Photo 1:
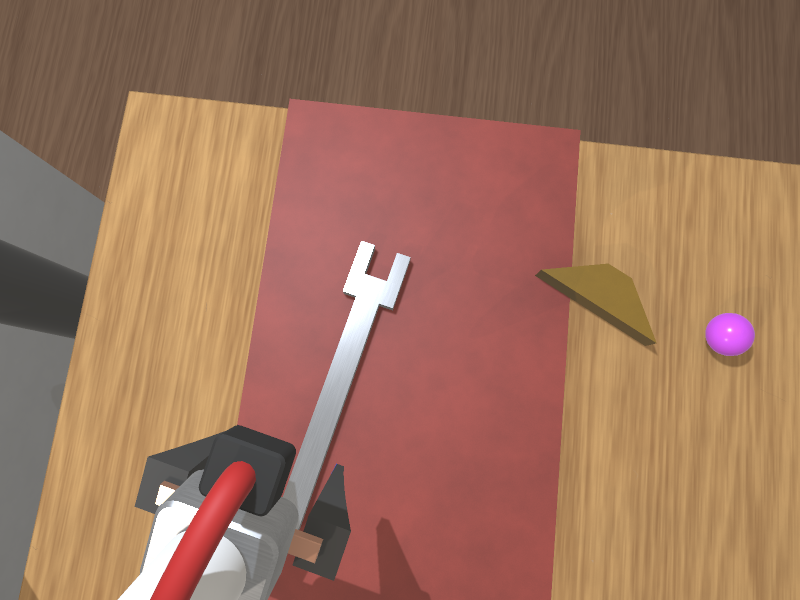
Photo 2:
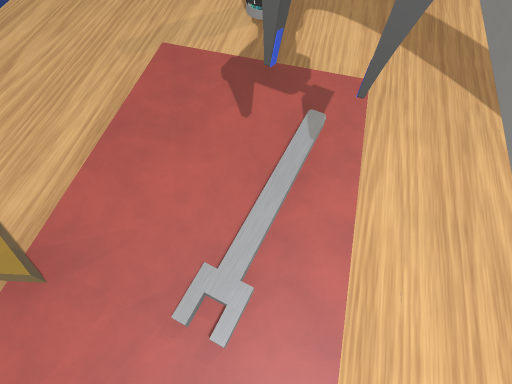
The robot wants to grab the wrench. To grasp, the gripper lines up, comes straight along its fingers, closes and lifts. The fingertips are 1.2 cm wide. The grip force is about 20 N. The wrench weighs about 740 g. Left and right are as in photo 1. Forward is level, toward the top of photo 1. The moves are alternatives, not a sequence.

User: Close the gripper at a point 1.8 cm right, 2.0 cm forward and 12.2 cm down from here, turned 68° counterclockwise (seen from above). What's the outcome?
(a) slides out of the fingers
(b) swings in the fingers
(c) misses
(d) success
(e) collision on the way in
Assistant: e

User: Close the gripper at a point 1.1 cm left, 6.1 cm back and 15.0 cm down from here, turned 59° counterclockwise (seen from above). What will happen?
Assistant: A finger hits the table on the way in.

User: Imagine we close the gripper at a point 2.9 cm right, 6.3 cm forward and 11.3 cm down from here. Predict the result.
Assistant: It's held firmly, and lifts cleanly.

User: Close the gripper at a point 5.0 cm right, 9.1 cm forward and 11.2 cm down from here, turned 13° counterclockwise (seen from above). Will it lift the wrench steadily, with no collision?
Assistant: No

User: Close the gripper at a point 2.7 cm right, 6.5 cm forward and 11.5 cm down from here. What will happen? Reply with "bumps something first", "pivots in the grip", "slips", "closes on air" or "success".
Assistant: success

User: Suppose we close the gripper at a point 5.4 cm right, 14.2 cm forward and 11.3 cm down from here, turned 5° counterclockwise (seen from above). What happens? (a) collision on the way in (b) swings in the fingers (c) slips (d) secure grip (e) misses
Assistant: b
